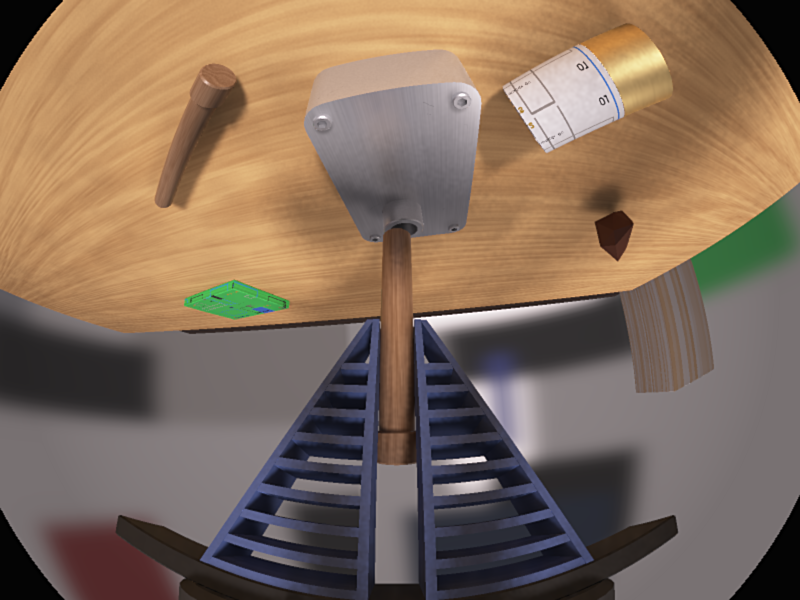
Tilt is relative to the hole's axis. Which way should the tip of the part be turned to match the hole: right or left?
Left

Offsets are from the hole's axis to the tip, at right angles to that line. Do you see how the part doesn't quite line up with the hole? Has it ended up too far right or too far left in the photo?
It's ended up too far left.

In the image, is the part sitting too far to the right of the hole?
No

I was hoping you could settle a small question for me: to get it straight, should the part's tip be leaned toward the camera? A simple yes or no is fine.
Yes

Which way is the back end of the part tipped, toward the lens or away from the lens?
Toward the lens

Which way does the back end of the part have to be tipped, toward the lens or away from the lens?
Away from the lens

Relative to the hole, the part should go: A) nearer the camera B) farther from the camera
B

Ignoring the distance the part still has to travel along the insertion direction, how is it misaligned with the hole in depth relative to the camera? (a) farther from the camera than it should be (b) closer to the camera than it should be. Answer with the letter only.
b

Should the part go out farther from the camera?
Yes
